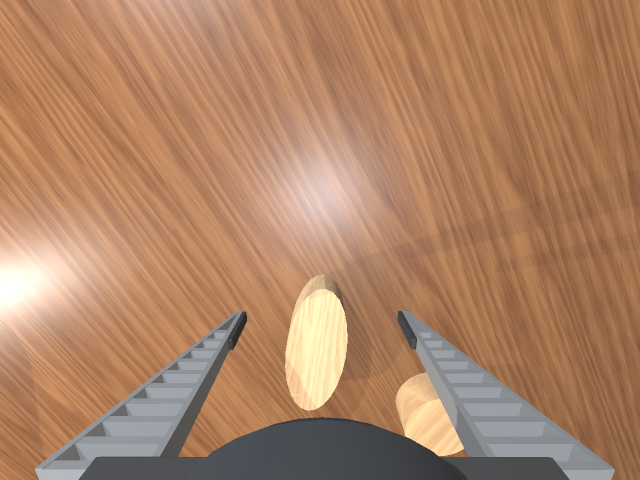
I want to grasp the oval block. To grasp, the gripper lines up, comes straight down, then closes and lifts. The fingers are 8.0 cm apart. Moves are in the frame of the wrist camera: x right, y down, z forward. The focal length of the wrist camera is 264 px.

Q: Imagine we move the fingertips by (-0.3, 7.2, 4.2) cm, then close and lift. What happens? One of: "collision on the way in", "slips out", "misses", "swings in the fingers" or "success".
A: misses

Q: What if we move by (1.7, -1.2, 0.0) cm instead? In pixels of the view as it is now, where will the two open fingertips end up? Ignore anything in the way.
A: (278, 292) and (428, 292)
